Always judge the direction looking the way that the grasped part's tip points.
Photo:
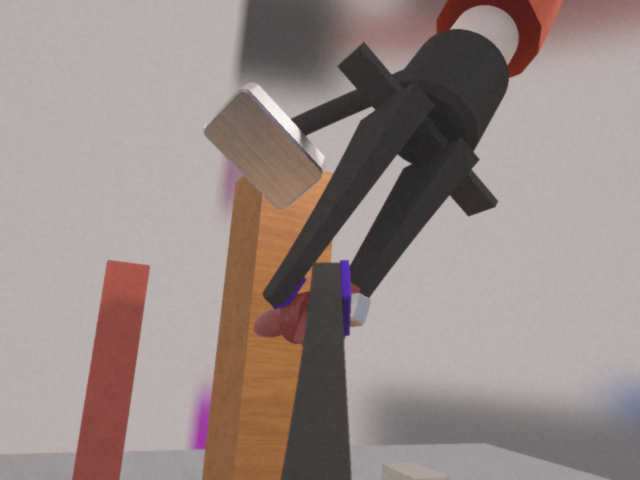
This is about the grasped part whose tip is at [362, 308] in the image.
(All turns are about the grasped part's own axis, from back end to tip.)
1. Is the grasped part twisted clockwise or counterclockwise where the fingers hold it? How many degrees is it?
clockwise, 16 degrees
